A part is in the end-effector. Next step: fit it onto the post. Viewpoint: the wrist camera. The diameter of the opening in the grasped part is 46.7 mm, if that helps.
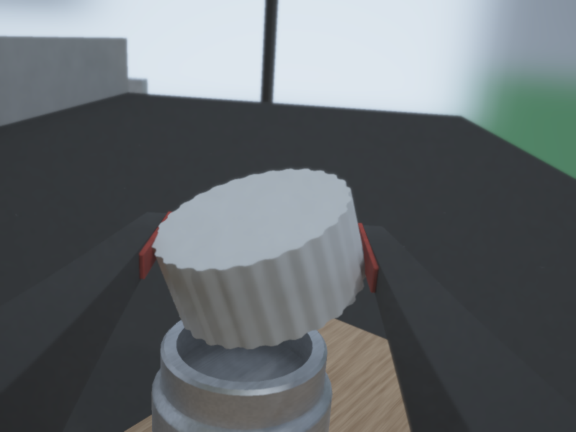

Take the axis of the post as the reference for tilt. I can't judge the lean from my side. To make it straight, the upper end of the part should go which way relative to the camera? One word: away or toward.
away
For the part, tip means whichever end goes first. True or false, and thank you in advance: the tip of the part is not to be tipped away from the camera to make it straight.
True
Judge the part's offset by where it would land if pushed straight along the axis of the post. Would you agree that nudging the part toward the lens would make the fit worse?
No
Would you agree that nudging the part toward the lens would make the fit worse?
No
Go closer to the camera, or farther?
Closer.
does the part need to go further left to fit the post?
yes
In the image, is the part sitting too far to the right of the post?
Yes
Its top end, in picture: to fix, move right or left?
right
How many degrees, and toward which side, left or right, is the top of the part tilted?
17 degrees, left
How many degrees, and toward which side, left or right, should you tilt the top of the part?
17 degrees, right
